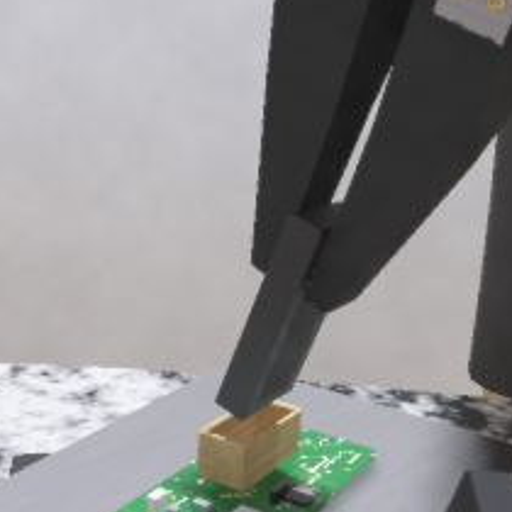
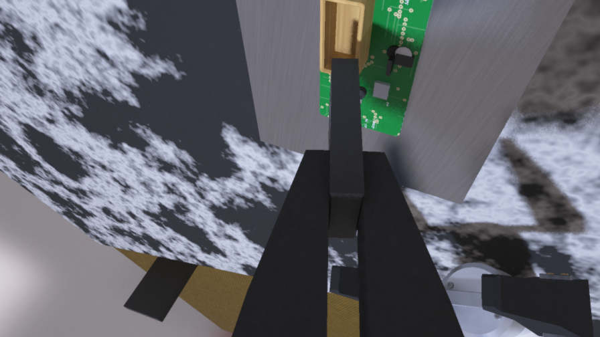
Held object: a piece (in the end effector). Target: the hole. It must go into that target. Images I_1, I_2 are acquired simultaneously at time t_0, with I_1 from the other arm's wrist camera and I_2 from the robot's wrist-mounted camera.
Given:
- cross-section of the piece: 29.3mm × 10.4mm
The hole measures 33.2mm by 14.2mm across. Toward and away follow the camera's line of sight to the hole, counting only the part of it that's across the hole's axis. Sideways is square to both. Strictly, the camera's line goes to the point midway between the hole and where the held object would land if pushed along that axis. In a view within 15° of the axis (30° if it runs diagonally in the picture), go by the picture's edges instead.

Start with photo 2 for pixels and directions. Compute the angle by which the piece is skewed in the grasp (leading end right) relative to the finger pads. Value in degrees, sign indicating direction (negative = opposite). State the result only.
0

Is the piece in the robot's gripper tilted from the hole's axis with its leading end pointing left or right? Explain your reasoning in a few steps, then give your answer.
Leading end at (342, 85)
50 mm back along its center line: (343, 183)
If it were straight, that would be at (293, 173)
The difference has a component of 47.3 px right
At about 2.84 px/mm, that's 47.3 / 2.84 = 16.7 mm
Its rear end leans asin(16.7 / 50) = 20° that way, so its leading end points left
So: Left

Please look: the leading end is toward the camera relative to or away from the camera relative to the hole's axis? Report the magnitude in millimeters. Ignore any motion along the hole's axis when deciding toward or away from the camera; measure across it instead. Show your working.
Photo 2: leading end at (342, 85), hole at (339, 41)
Photo 1: leading end at (253, 397), hole at (252, 418)
Let g be the gap along the axis, d the offset away from photo 2's camera, and s the offset to the right in photo 2
s ≈ 10.4 mm
In photo 2 it looks 14.0 mm out along the axis: 0.63 g + 0.78 d - 0.04 s = 14.0
In photo 1 it looks 6.5 mm out along the axis: 0.91 g - 0.25 d - 0.32 s = 6.5
Solving: g = 13.0 mm, d = 8.0 mm
So: Away, 8.0 mm
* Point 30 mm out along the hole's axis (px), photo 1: (256, 331)
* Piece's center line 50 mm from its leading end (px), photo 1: (313, 258)
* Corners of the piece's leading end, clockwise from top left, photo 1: (217, 404), (265, 376), (287, 391), (240, 420)
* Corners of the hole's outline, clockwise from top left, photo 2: (324, 1), (359, 8), (352, 76), (323, 69)
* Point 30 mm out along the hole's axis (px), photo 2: (312, 85)
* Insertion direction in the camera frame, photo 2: [0.40, -0.74, 0.54]
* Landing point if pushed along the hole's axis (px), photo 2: (352, 67)
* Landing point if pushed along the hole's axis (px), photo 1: (251, 435)

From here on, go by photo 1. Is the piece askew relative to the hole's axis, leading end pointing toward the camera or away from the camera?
Away

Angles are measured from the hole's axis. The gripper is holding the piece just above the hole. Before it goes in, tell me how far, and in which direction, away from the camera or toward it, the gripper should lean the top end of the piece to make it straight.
12 degrees, away from the camera
